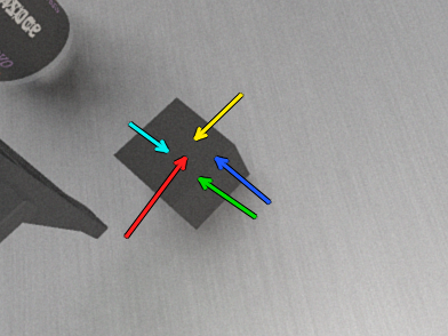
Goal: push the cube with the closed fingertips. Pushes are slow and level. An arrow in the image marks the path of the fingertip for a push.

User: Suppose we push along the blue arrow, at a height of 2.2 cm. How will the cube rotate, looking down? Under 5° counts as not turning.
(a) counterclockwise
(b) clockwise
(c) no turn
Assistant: a
